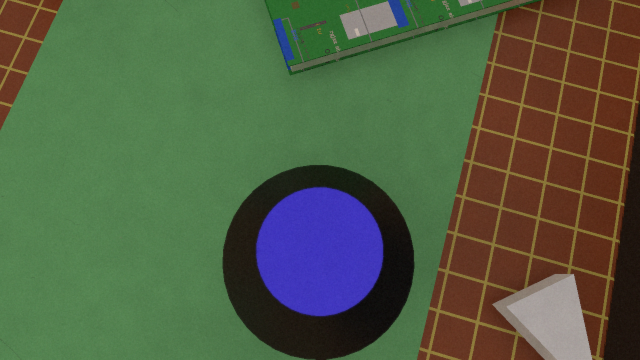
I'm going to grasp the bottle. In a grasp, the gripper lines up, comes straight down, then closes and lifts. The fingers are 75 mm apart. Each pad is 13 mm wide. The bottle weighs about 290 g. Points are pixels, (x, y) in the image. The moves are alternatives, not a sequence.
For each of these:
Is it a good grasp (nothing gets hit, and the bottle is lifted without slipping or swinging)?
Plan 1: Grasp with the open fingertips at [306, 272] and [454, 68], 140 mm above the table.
No
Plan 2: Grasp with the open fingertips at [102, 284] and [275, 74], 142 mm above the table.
No
